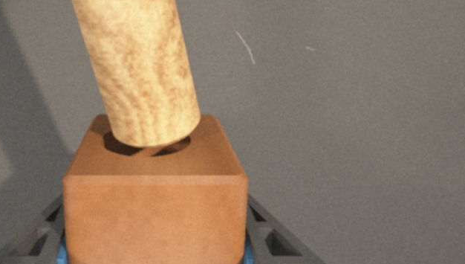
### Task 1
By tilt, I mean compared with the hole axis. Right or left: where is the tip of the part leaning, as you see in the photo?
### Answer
right

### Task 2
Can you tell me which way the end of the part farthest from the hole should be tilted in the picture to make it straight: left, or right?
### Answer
Right

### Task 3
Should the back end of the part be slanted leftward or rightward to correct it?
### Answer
It should be slanted rightward.

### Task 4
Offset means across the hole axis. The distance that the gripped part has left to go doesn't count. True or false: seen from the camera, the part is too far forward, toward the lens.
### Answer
False

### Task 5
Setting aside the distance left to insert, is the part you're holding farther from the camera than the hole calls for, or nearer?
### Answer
Farther

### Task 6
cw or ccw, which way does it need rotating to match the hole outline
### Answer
cw

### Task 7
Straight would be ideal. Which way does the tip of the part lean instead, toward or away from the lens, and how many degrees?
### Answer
Away from the lens, 8.3°

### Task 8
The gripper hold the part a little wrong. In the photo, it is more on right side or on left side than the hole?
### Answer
Right side

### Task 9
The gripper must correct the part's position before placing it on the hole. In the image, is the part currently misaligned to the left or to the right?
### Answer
To the right

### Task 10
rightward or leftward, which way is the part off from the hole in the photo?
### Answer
rightward
